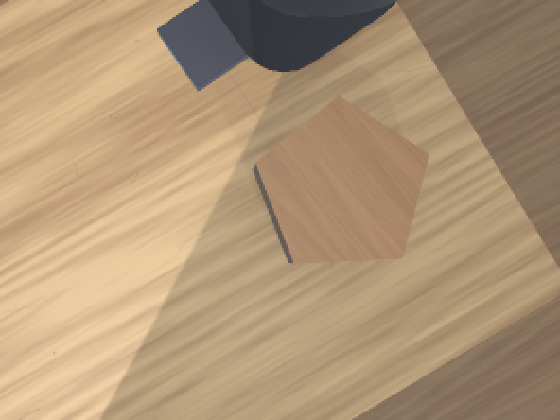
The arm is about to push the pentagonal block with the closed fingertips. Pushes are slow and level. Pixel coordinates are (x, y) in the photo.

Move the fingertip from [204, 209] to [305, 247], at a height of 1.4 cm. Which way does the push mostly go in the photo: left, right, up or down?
right

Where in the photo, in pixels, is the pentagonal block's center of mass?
[338, 189]

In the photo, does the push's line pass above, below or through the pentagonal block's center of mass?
Below it

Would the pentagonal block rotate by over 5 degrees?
Yes
